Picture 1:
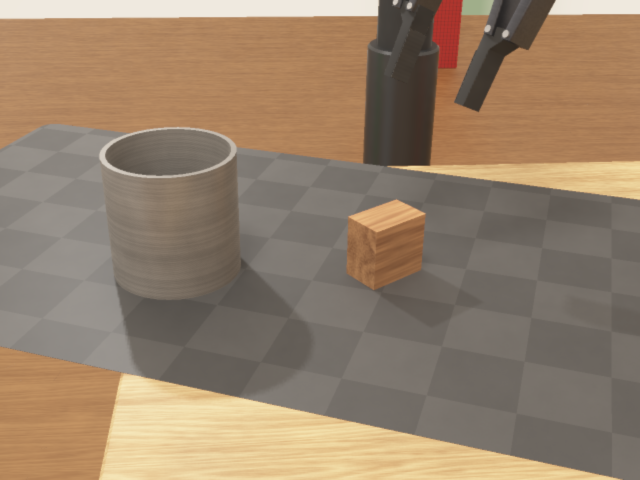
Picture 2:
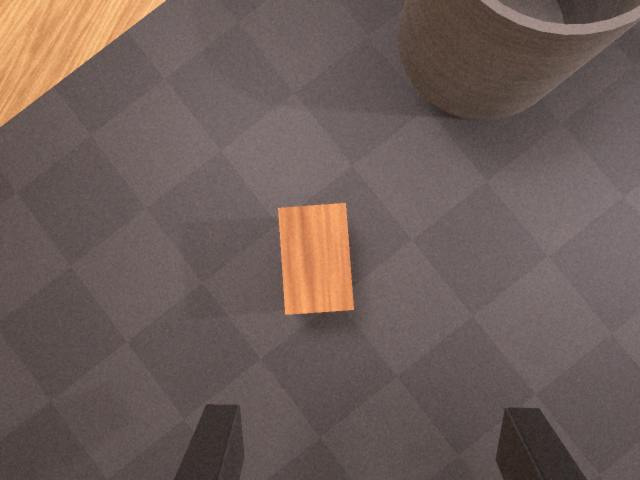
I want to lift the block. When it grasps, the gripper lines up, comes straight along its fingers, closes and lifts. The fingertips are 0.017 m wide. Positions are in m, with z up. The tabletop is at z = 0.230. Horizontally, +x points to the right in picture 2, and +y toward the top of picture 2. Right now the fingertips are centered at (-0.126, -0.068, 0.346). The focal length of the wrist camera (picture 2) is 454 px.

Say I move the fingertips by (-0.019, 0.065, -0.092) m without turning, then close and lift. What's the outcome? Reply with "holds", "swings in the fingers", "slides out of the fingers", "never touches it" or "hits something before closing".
holds
